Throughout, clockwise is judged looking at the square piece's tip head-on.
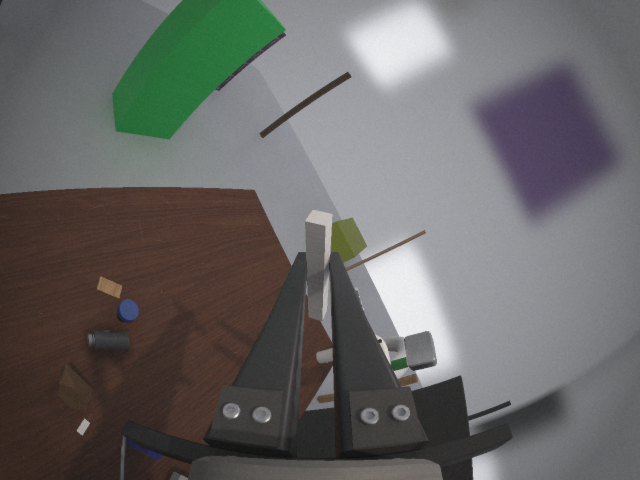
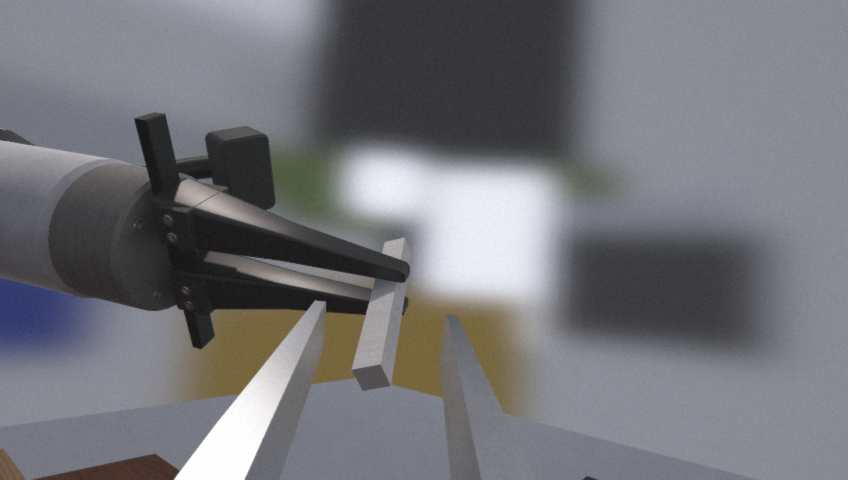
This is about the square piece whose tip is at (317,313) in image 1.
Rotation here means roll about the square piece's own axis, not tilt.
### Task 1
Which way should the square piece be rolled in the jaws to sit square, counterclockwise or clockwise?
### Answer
Clockwise
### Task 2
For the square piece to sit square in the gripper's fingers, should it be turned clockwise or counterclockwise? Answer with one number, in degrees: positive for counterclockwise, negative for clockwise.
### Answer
-19.7
